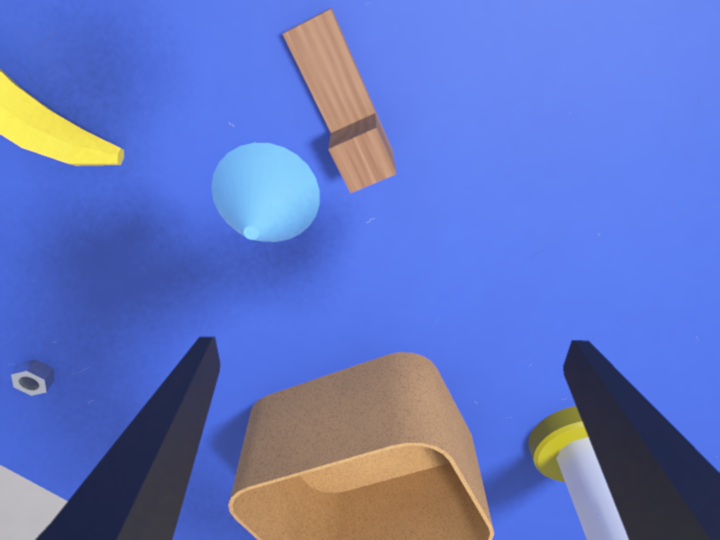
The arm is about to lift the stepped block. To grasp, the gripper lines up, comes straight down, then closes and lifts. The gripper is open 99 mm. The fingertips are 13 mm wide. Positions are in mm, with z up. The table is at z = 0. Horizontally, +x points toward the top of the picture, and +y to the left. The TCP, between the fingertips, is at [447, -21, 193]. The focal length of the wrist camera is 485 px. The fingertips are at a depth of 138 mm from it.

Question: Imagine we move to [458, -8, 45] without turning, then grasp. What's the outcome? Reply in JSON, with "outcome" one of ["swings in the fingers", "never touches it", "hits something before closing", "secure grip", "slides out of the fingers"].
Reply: {"outcome": "never touches it"}
